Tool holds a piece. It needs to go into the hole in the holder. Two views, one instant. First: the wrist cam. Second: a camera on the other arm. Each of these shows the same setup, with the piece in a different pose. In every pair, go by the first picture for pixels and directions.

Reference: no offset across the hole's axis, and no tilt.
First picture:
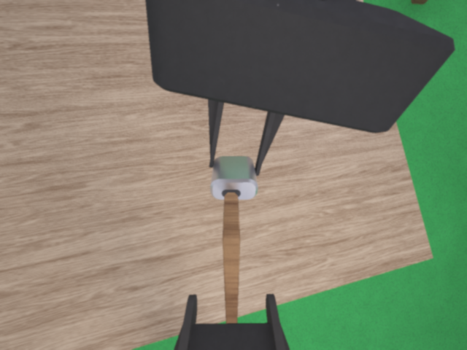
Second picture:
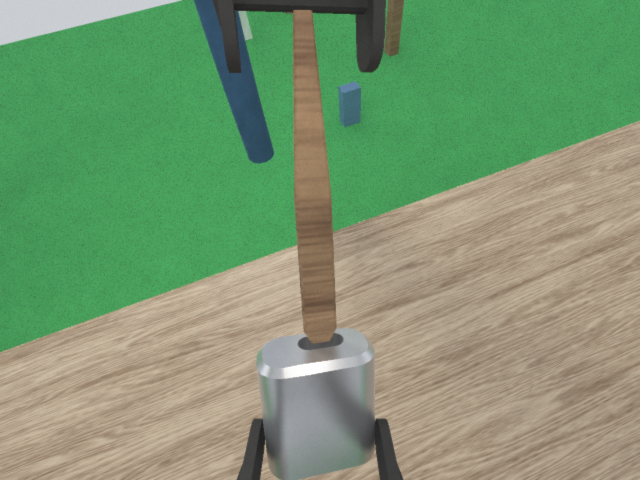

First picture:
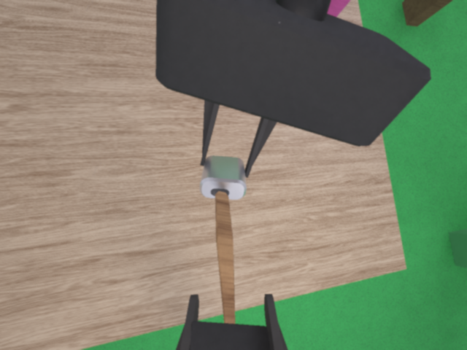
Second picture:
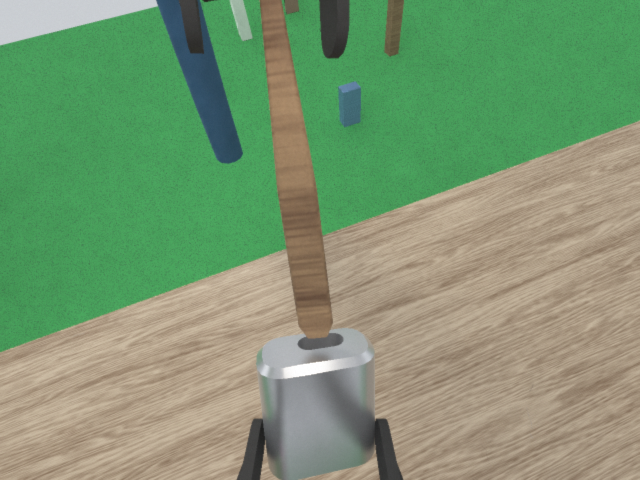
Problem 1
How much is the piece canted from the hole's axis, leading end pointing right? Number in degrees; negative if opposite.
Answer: -4

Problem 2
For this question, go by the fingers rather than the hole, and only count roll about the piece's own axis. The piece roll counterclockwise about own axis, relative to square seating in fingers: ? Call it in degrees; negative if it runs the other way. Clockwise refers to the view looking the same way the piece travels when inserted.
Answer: -18

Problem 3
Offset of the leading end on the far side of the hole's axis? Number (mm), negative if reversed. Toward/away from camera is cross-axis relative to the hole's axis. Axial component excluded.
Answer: -2.4

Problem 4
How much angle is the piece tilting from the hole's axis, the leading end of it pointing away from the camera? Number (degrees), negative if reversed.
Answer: 0

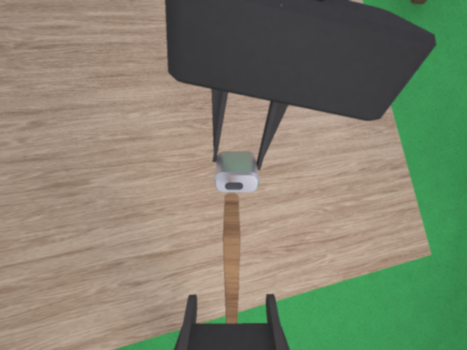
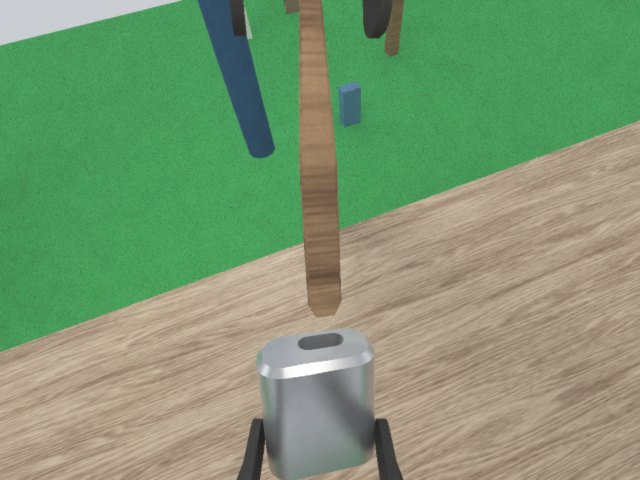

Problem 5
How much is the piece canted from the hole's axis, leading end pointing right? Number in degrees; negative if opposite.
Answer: 0

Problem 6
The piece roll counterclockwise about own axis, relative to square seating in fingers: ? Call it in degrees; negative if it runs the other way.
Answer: 0

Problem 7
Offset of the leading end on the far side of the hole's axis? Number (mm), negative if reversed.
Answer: +0.4

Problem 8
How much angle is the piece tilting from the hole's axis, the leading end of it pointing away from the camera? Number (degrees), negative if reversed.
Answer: 0

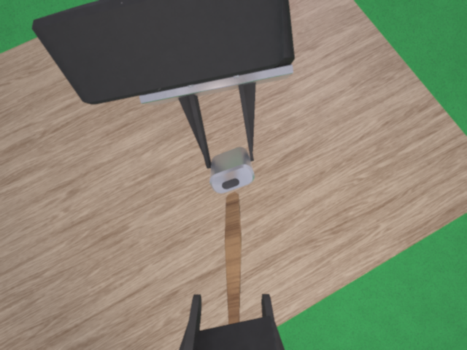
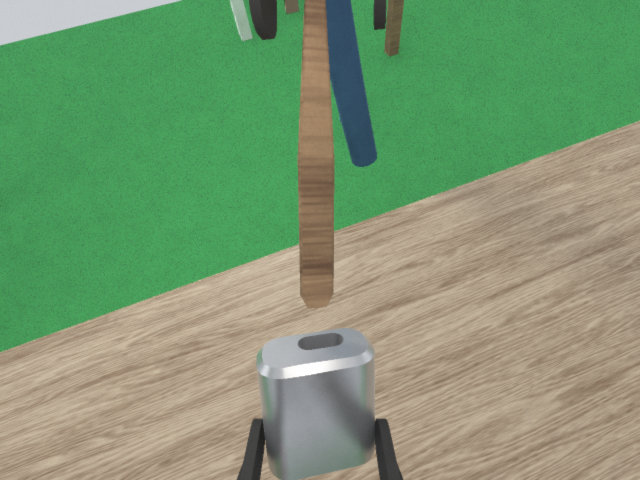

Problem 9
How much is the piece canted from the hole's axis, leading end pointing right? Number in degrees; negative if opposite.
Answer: +2

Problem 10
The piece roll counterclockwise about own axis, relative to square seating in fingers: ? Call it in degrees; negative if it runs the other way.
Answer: +22

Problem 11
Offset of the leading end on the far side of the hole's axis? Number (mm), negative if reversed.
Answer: +1.9

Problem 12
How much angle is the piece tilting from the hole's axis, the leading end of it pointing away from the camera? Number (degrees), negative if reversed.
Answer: -3

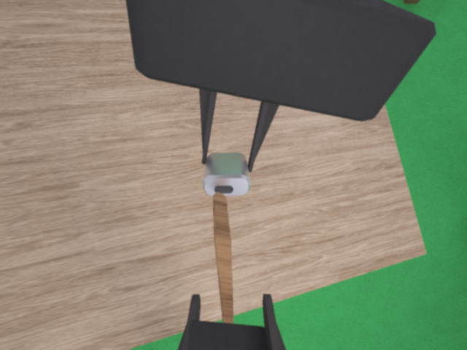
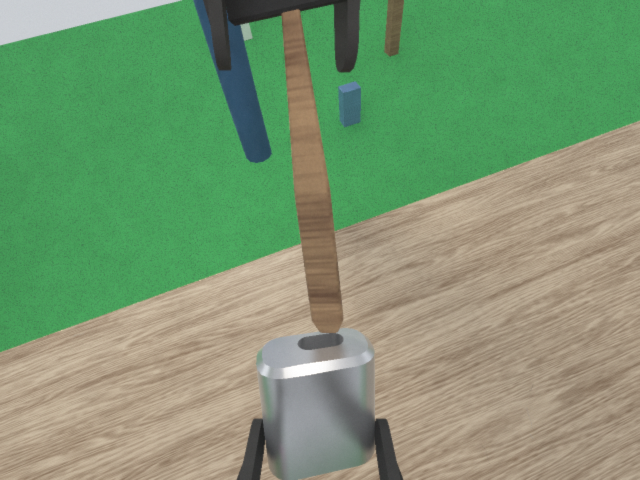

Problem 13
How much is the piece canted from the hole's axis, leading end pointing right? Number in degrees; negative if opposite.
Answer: -4

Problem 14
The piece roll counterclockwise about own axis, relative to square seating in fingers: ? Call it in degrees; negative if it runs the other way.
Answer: -21

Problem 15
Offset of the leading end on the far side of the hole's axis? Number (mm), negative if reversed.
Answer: +2.9
